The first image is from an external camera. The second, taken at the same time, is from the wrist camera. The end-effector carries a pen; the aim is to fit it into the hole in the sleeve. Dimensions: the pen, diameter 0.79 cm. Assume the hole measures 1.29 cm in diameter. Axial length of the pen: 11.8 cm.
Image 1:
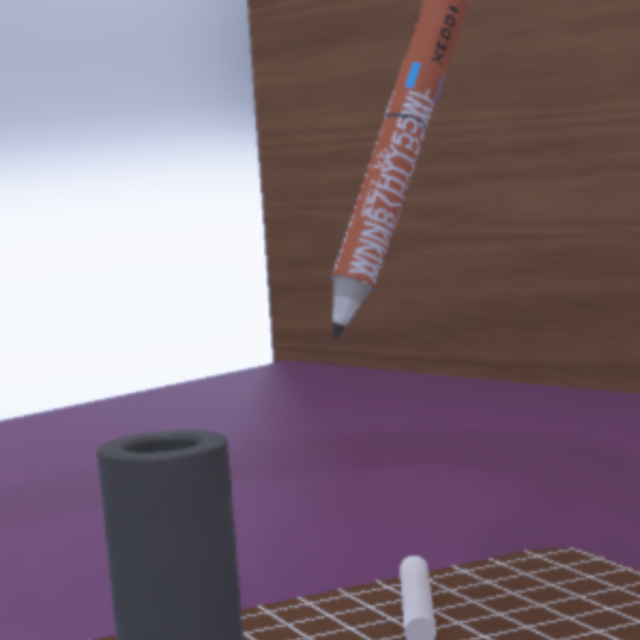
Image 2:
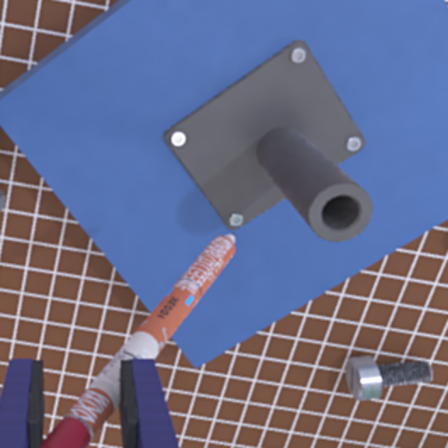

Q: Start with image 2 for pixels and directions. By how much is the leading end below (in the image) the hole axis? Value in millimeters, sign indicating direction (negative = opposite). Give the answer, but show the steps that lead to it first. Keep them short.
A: Leading end at x=233, y=234, hole at x=340, y=213
Gap along the axis ≈ 11.7 mm
Pushed straight in, it lands at x=226, y=221
Its miss has a component of 8.7 px toward the bottom of the picture
Scale that way ≈ 2.69 px/mm
Offset = 8.7 / 2.69 = 3.2 mm
Final answer: 3.2

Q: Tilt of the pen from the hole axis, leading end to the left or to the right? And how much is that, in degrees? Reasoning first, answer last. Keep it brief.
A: Leading end at x=233, y=234
50 mm back along its center line: x=176, y=305
If it were straight, that would be at x=272, y=309
The difference has a component of 90.9 px to the left
At about 3.69 px/mm, that's 90.9 / 3.69 = 24.6 mm
Its back end leans asin(24.6 / 50) = 29° that way, so its leading end points to the right
Final answer: Right, 29°

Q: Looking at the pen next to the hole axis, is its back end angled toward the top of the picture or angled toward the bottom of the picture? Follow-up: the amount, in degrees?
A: Down, 3°
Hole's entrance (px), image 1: x=162, y=443
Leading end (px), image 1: x=334, y=338
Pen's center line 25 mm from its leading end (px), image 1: x=377, y=208
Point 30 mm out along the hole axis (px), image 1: x=145, y=261
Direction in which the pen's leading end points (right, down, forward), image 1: [-0.32, 0.95, -0.05]
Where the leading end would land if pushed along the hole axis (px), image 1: x=338, y=403

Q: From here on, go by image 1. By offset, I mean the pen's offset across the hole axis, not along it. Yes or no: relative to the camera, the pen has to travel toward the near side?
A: Yes

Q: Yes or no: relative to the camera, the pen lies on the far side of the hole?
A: Yes
